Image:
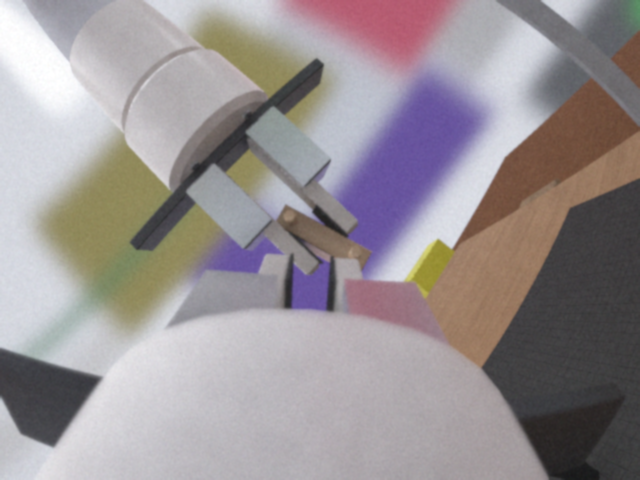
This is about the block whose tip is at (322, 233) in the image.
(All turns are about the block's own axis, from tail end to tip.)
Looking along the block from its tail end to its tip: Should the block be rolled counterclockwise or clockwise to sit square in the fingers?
counterclockwise

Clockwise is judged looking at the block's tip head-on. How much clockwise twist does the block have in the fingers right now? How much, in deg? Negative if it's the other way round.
-13.7

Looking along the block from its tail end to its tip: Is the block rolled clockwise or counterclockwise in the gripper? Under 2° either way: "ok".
clockwise

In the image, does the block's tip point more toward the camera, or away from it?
toward
